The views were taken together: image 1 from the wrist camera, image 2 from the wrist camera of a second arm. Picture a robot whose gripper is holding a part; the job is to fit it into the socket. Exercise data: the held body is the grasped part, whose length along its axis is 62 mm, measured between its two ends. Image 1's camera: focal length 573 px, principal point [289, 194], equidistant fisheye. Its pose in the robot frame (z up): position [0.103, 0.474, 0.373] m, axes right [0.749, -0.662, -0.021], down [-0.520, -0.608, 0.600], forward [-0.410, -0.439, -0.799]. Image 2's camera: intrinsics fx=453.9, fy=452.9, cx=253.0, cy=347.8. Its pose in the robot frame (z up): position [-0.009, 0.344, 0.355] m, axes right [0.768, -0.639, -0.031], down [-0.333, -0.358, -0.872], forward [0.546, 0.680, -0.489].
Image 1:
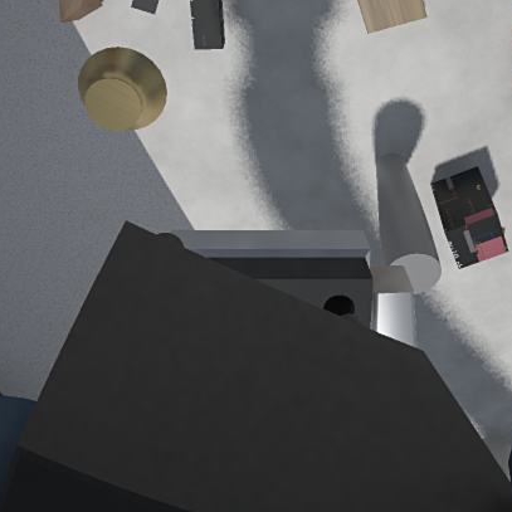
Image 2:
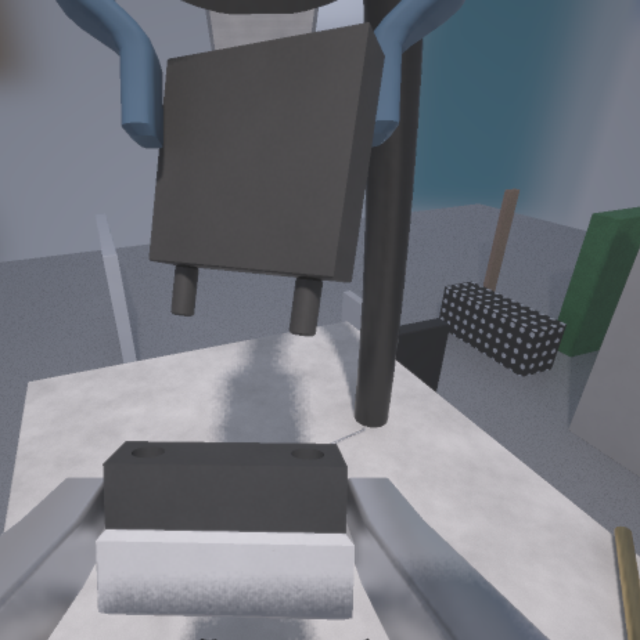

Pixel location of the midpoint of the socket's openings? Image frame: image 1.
[261, 309]

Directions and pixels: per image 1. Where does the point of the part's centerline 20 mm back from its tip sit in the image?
[270, 348]

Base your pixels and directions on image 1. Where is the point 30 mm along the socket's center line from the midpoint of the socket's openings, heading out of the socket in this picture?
[254, 381]

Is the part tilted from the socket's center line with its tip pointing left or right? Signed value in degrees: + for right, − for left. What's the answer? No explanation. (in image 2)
-7

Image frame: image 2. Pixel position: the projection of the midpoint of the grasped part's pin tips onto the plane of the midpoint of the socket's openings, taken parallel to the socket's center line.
[237, 431]

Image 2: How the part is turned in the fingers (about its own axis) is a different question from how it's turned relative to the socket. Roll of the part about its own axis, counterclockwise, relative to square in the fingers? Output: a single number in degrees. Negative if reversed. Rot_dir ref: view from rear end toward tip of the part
-28

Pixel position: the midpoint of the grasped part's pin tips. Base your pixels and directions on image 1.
[259, 291]

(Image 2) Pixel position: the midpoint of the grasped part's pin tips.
[237, 324]

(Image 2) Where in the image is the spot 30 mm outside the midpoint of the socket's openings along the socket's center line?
[227, 315]

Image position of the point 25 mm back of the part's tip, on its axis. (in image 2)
[249, 221]

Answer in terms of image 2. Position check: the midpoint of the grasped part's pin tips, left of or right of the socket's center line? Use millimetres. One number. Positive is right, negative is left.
2.4

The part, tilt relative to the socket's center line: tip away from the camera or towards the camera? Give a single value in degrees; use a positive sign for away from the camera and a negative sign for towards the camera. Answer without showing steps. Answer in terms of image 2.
1

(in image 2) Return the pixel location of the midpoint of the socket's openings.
[227, 453]

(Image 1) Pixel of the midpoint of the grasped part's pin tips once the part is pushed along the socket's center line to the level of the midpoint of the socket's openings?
[265, 240]

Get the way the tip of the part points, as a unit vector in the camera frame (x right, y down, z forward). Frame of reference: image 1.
[-0.12, -0.25, 0.96]

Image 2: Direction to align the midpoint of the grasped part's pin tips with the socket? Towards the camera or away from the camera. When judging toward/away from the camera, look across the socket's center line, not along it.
Towards

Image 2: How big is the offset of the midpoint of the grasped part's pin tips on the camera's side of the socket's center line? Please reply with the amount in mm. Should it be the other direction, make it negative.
-16.2

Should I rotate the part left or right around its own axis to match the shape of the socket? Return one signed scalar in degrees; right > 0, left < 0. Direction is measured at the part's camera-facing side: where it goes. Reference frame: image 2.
28

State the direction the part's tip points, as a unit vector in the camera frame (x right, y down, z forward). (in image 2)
[-0.12, 0.99, 0.12]
